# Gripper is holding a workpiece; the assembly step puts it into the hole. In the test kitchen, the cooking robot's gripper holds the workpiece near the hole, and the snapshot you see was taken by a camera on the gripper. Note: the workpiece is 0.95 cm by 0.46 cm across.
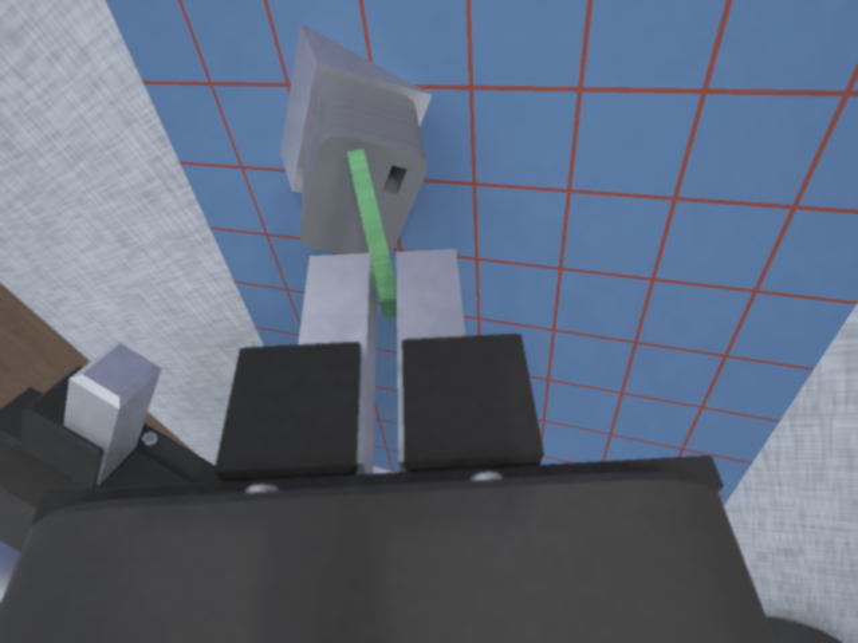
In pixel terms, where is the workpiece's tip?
x=357, y=162
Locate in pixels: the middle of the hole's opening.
x=394, y=180
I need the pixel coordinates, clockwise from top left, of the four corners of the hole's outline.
x=391, y=165, x=407, y=168, x=397, y=194, x=382, y=191
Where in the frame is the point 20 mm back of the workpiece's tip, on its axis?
x=370, y=217
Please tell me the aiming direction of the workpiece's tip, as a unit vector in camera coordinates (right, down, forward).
[-0.23, -0.87, 0.44]
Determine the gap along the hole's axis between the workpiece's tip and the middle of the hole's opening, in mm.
3.0 mm
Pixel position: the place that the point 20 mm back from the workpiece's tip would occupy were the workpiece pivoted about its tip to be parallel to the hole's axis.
x=359, y=210
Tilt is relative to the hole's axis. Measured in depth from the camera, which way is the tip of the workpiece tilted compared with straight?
Toward the camera
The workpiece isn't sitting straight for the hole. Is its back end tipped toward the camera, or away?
Away
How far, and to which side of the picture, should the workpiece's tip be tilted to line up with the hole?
7.1° to the right
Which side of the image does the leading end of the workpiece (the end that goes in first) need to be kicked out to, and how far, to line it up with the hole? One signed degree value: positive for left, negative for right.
-7.1°
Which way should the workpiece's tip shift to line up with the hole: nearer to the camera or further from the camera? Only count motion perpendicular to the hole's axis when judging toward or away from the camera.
further
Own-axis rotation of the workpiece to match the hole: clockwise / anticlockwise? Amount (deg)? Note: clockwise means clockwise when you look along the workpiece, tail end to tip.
clockwise, 21.8°
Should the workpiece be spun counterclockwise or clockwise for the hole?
Clockwise
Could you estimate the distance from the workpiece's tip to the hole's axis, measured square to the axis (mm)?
14.0 mm
